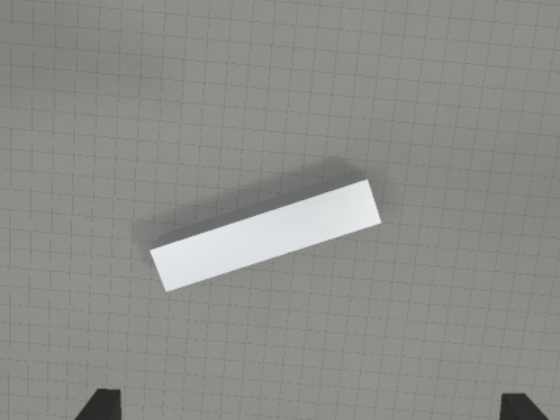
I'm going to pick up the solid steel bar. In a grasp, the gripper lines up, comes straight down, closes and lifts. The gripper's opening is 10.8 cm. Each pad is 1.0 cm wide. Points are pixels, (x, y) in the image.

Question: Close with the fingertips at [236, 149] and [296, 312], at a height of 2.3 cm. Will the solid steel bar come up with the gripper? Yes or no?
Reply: Yes
